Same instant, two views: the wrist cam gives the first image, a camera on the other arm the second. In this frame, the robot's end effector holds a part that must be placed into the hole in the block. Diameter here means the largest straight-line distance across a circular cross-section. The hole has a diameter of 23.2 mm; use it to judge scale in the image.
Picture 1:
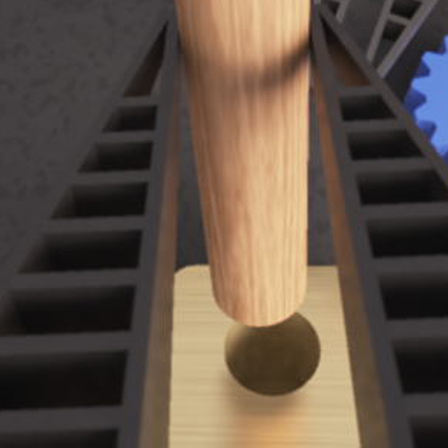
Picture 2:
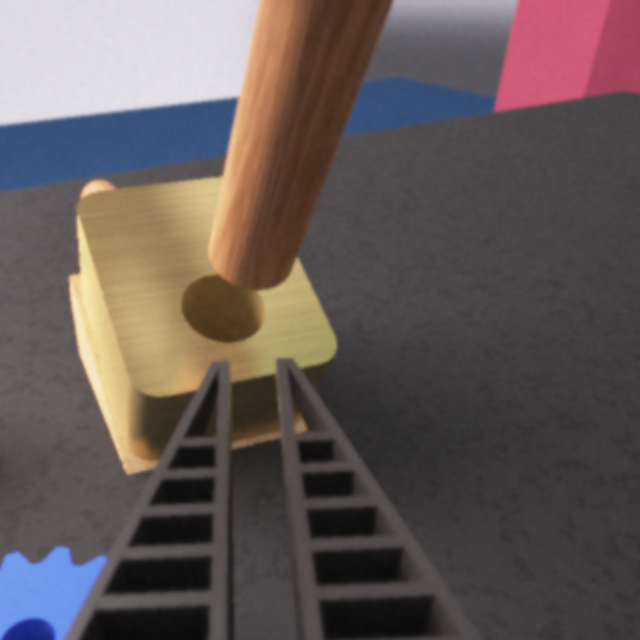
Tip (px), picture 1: (258, 283)
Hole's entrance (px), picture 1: (272, 348)
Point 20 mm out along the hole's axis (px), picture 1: (271, 301)
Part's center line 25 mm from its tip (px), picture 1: (254, 209)
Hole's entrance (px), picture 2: (223, 307)
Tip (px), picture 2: (251, 256)
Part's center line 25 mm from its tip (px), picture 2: (274, 175)
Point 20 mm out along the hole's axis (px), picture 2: (235, 256)
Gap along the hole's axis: 23 mm
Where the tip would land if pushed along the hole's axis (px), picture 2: (236, 313)
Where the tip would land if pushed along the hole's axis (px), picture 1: (261, 337)

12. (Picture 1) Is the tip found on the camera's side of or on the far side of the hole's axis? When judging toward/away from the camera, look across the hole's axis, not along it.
Far side

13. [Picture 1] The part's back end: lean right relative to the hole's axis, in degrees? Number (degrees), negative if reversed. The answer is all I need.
0

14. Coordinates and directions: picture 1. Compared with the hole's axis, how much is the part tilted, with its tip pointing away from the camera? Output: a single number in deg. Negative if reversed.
-1

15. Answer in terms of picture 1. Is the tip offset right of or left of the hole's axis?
Left
